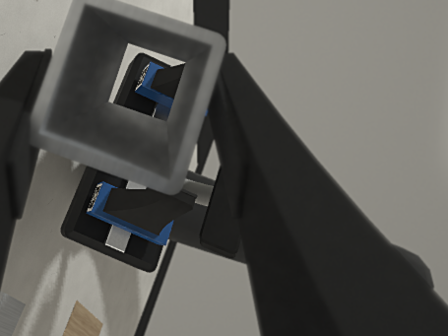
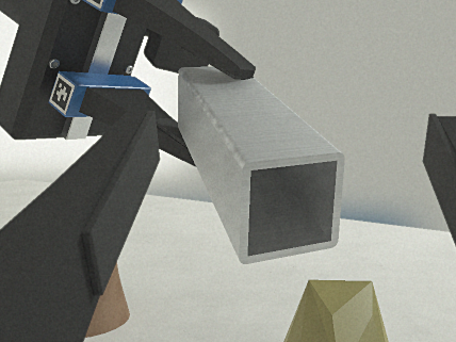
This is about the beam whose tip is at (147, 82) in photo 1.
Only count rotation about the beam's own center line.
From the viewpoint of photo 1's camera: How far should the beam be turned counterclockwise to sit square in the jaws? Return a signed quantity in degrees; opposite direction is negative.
18
